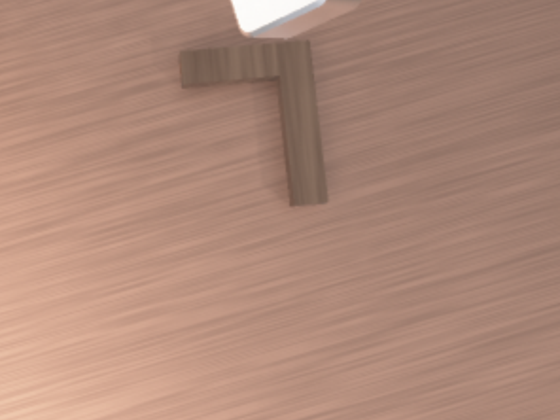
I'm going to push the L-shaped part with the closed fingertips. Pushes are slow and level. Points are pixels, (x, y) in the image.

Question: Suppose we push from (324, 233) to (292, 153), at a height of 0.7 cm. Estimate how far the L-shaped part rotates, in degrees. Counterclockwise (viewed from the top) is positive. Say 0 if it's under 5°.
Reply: 0
